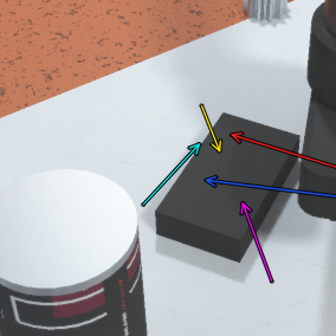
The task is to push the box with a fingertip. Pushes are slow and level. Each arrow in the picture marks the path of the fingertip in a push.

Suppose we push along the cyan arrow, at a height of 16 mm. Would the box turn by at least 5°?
No.
